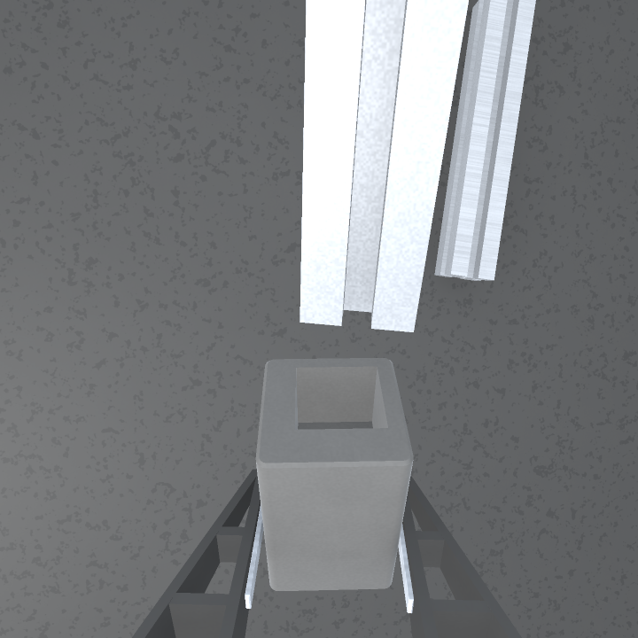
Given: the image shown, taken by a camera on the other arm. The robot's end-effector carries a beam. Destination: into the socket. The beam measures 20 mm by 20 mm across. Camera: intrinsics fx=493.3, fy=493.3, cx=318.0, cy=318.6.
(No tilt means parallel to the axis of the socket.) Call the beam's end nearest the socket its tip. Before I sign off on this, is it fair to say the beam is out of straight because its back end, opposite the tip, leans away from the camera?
Yes

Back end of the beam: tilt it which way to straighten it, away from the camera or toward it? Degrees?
Toward the camera, 4°

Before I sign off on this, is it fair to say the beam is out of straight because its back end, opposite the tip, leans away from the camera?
Yes

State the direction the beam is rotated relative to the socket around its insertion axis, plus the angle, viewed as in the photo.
clockwise, 7°

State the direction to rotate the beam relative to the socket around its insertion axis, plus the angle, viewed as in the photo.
counterclockwise, 7°

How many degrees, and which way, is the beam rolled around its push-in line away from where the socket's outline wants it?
7° clockwise.

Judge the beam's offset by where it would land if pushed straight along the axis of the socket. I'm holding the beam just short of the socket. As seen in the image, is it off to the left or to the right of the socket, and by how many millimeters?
To the right, 3.2 mm

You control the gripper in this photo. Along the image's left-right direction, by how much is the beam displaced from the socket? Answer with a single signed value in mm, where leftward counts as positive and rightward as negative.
-3.2 mm

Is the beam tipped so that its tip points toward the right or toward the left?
Its tip points toward the left.

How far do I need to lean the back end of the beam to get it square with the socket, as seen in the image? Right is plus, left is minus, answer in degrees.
-2°

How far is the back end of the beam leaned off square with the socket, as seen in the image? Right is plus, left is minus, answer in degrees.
2°

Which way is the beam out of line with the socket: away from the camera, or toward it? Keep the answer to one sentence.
It is out of line toward the camera.
